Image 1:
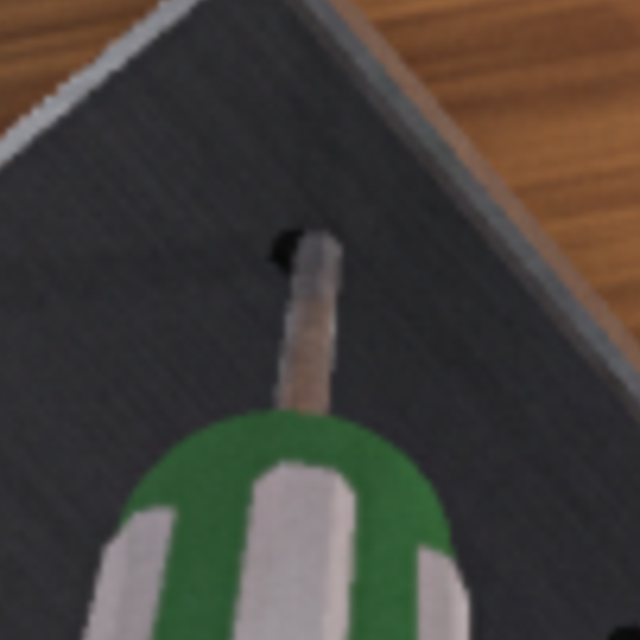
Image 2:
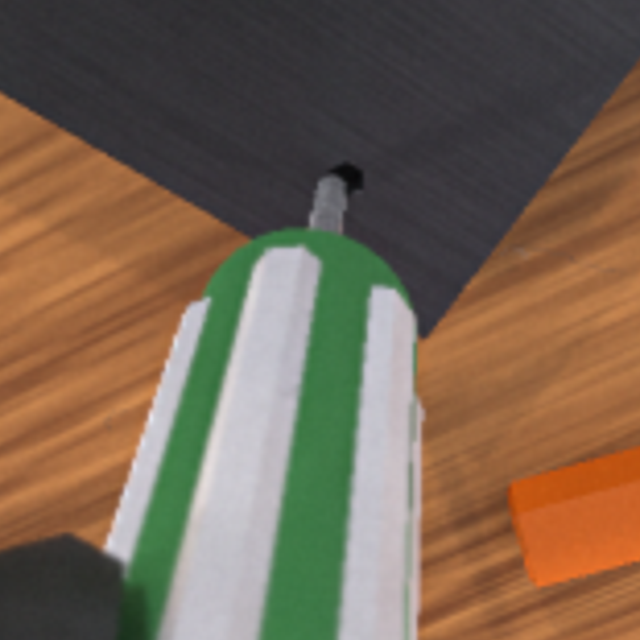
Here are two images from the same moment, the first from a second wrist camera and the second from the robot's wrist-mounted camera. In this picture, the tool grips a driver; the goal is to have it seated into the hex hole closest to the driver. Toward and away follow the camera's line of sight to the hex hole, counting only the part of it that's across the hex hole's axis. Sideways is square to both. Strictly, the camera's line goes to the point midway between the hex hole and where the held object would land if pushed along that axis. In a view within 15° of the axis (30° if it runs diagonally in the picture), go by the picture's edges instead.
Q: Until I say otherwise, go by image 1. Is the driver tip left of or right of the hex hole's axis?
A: Right
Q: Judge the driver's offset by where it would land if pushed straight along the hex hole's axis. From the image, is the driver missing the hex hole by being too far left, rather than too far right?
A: No
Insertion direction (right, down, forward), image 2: [-0.08, -0.69, 0.72]
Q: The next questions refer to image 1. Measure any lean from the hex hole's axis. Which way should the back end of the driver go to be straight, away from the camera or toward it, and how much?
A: Toward the camera, 8.0 degrees.
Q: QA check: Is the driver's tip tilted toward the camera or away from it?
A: The tip is tilted 8.0° toward the camera.
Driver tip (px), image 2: (332, 189)
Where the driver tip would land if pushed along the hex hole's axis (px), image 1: (319, 248)
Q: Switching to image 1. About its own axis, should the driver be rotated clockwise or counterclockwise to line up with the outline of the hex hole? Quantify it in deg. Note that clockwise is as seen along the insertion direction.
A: Hard to tell from this view: somewhere between 7.0° clockwise and 25.0° counterclockwise. I'd look again from closer, or from another side.
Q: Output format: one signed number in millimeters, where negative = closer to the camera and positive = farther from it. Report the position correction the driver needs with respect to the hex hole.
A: 0.9
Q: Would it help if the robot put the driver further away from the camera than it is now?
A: Yes
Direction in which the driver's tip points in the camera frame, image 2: [0.01, -0.58, 0.81]
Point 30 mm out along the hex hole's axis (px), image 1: (238, 403)
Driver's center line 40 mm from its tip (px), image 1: (281, 585)
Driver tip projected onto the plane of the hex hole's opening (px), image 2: (331, 188)
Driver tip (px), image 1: (318, 250)
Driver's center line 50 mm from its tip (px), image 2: (296, 398)
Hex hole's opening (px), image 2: (345, 180)
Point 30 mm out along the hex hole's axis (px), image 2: (362, 337)
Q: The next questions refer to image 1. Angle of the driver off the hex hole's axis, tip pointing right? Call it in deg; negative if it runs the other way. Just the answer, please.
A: -5.8
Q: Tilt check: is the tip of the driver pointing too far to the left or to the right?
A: left
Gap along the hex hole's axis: 0.4 mm
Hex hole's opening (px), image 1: (295, 253)
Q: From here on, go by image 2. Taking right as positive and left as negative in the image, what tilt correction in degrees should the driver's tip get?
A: -4.6°
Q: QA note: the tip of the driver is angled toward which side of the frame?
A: Right
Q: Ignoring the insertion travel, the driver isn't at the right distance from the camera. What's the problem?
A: It's too far from the camera.
